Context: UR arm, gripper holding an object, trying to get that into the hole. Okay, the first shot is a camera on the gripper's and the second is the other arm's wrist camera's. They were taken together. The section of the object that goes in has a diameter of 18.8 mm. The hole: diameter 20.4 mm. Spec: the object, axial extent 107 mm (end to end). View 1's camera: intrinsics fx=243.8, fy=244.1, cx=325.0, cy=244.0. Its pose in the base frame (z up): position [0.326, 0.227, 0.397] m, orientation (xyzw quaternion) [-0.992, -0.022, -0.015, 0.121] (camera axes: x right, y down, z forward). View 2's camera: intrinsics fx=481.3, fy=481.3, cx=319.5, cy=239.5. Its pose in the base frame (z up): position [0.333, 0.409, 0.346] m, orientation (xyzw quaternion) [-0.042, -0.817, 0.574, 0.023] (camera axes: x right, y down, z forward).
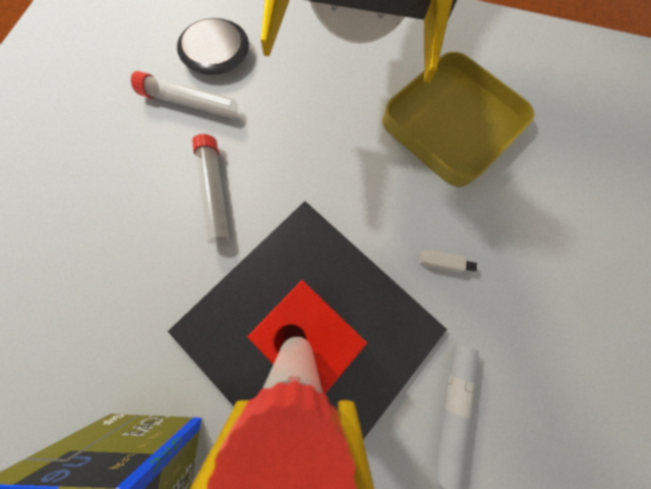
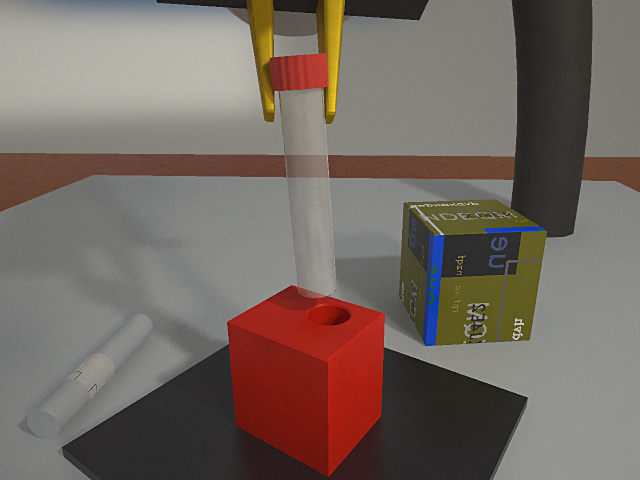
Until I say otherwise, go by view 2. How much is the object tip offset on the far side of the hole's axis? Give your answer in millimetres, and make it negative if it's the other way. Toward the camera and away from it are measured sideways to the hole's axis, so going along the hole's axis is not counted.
4.4
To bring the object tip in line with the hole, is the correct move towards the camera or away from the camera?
Towards
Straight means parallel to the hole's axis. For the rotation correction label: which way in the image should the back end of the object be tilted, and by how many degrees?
Right, 4°
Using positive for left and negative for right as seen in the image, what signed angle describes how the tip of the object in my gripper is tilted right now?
-4°
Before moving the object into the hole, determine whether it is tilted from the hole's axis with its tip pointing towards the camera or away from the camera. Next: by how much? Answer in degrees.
0 degrees
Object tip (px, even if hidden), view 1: [296, 353]
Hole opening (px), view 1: [290, 341]
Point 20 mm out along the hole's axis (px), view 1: [286, 347]
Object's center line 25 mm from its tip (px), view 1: [295, 364]
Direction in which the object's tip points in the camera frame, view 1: [-0.10, 0.24, 0.97]
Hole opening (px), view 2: [328, 313]
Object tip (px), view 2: [317, 290]
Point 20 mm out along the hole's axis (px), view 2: [328, 276]
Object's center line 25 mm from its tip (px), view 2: [313, 242]
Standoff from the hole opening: 10.4 mm
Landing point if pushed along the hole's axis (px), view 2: [317, 309]
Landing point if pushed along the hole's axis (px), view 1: [297, 350]
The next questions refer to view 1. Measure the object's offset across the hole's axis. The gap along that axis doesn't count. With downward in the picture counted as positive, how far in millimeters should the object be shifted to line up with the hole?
-5.1 mm
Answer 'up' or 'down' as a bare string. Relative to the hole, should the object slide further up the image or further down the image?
up
